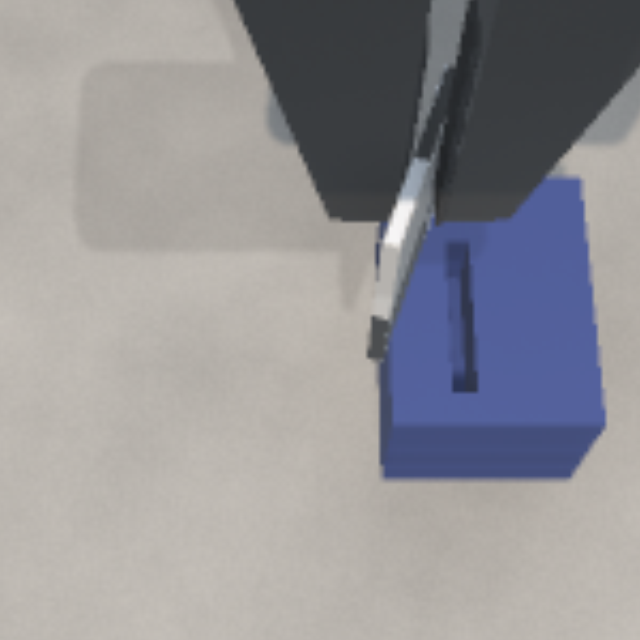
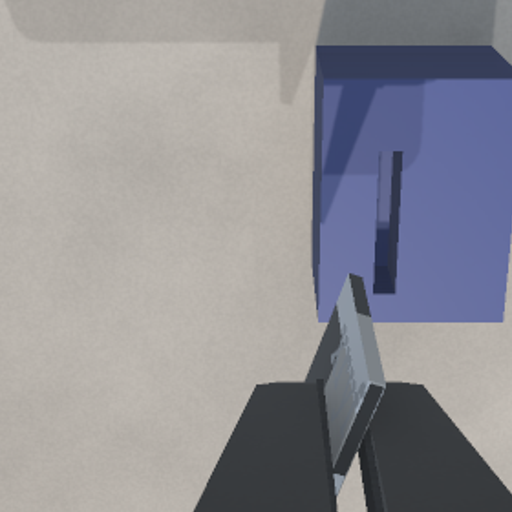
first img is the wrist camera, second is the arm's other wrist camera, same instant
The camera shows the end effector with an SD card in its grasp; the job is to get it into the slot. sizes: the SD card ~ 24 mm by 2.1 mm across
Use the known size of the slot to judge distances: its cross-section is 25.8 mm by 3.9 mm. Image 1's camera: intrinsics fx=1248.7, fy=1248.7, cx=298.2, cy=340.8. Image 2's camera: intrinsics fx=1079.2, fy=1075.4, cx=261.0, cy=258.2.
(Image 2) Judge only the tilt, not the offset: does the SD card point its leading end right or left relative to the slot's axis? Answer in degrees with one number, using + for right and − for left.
0.0
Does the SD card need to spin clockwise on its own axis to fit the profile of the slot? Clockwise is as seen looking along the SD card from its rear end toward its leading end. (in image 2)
No
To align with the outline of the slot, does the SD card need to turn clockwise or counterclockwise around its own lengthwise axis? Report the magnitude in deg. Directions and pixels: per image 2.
Counterclockwise, 19.0°
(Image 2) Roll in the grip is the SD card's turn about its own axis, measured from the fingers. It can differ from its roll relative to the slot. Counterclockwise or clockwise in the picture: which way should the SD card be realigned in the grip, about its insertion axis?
counterclockwise
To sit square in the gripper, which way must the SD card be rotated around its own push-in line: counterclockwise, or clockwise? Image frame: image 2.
It must be rotated counterclockwise, by 19.0 degrees.
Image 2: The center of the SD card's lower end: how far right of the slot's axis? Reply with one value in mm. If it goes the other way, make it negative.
-13.2
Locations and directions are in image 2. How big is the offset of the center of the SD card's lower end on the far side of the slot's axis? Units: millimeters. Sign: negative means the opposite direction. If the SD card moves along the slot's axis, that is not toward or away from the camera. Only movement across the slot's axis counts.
5.4
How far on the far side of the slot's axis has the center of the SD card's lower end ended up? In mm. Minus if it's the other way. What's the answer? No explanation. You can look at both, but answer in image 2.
5.4
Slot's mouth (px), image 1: [461, 314]
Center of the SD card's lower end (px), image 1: [401, 281]
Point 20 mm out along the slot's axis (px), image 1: [477, 256]
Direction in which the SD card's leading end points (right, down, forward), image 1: [0.00, 0.39, 0.92]
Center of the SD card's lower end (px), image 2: [326, 345]
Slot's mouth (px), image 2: [387, 224]
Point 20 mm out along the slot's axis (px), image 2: [401, 270]
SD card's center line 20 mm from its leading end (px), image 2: [334, 416]
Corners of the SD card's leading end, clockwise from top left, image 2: [348, 272], [362, 276], [304, 415], [291, 411]
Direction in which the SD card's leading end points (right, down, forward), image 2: [0.00, -0.38, 0.93]
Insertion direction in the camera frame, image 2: [0.00, -0.38, 0.93]
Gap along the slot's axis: 28.8 mm
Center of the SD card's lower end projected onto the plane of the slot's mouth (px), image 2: [316, 269]
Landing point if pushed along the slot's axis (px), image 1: [387, 363]
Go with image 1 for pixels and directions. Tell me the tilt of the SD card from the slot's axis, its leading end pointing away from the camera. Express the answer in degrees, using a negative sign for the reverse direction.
0.0
